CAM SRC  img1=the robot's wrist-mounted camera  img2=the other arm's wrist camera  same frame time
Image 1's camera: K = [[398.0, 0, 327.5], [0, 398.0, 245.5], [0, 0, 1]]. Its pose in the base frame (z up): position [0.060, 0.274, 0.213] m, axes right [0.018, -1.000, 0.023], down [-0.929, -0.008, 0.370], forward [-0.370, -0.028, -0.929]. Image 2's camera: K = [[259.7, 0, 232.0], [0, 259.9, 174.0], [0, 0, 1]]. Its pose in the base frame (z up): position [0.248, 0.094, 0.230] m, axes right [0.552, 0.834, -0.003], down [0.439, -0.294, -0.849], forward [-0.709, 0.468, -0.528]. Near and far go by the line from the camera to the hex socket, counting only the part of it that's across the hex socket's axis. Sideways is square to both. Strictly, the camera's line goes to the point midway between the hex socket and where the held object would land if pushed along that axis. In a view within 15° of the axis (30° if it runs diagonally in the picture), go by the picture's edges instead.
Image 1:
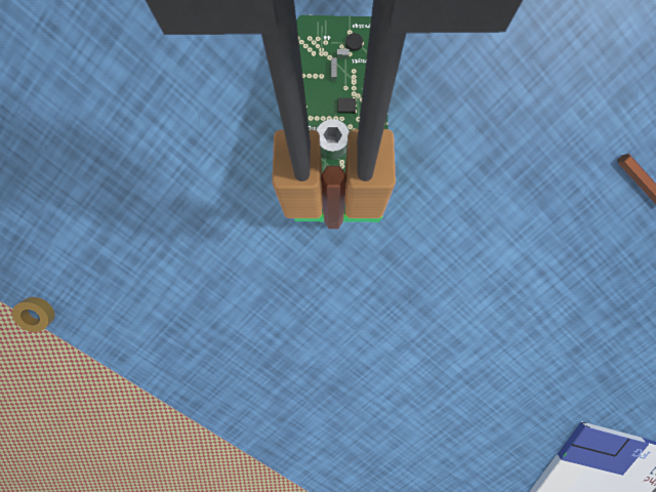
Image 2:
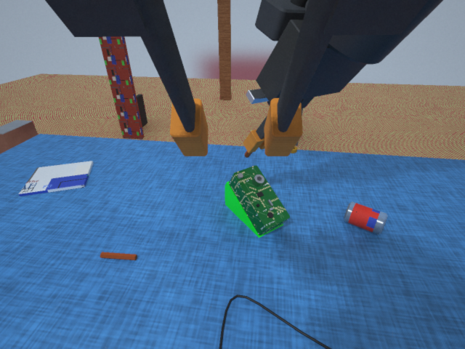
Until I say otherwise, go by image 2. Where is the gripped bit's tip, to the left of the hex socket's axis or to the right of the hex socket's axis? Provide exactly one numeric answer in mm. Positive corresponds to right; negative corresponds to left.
-28.8

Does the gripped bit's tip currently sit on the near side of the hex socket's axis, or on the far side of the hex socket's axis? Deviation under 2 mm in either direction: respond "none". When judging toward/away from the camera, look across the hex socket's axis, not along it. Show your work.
Image 2: leading end at [246, 155], hex socket at [259, 178]
Image 1: leading end at [333, 221], hex socket at [332, 135]
Let g be the gap along the axis, d the offset away from image 2's camera, and s the offset to the right in image 2
s ≈ -28.8 mm
In image 2 it looks 14.4 mm out along the axis: 0.62 g + 0.78 d + 0.06 s = 14.4
In image 1 it looks -29.5 mm out along the axis: 0.4 g - 0.55 d + 0.73 s = -29.5
Solving: g = 3.5 mm, d = 17.9 mm
So: far side

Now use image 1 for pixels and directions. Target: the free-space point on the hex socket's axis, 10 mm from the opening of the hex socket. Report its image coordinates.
[333, 123]

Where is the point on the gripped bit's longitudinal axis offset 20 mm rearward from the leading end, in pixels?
[333, 202]

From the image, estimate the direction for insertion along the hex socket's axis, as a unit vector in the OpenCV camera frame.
[-0.03, 0.14, 0.99]

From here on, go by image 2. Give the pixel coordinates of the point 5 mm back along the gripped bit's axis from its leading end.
[248, 153]

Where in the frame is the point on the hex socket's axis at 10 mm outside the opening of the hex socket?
[262, 174]

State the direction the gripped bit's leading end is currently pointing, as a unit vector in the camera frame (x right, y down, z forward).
[-0.35, 0.45, 0.82]

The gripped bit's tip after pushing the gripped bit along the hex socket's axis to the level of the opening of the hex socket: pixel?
[245, 157]

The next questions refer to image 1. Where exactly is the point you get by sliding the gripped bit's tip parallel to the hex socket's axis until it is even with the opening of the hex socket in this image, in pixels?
[333, 223]

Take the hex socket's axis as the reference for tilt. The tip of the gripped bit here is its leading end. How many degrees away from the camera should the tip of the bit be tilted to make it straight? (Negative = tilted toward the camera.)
5°

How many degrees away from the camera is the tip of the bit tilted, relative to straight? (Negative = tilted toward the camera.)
-5°
